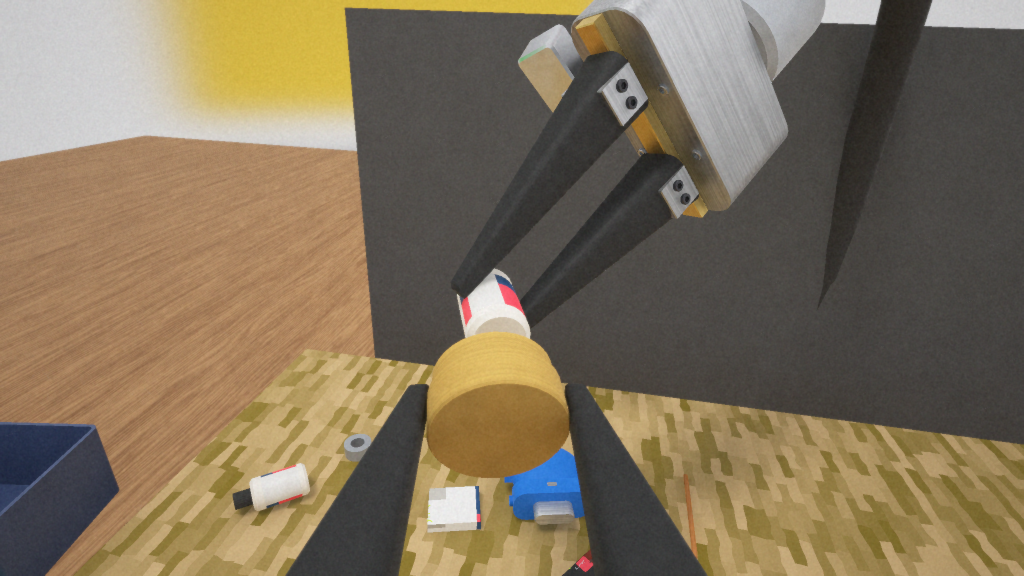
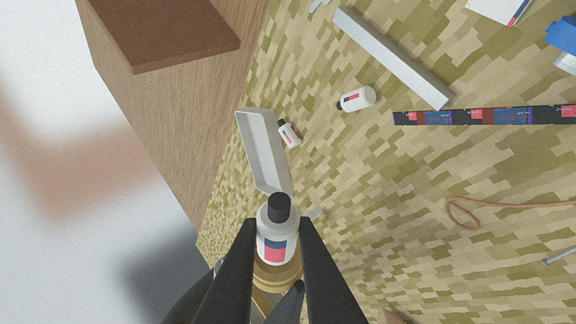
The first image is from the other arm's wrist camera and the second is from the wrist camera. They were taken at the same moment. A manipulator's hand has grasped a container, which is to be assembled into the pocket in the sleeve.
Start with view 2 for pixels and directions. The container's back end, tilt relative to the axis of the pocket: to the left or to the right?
Right
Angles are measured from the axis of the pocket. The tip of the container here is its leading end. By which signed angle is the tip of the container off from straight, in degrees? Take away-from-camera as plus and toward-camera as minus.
-7°
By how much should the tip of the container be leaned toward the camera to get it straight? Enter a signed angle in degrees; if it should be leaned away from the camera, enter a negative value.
-7°
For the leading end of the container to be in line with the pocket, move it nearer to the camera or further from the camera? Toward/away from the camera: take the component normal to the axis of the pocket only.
Further
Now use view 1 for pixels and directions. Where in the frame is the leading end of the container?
(499, 340)
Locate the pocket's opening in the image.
(493, 378)
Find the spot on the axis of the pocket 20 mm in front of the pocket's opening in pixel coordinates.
(488, 340)
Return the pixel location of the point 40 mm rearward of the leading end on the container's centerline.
(484, 289)
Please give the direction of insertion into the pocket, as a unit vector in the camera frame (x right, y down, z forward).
[0.12, 0.56, -0.82]
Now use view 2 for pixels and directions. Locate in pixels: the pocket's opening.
(275, 251)
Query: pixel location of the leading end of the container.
(276, 248)
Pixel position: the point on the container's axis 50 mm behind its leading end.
(279, 201)
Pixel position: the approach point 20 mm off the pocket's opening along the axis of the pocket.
(275, 239)
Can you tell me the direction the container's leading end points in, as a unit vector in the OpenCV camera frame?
[-0.06, 0.69, 0.72]
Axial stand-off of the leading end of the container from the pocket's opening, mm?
17.0 mm
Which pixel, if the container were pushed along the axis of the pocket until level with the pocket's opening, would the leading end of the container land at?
(276, 257)
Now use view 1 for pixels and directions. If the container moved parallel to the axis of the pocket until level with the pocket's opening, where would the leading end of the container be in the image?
(504, 372)
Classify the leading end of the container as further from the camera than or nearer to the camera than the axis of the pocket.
Nearer
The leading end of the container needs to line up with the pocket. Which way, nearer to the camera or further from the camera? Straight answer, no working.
Further
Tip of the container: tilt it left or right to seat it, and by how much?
Left by 5°
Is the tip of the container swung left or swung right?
It's swung right.
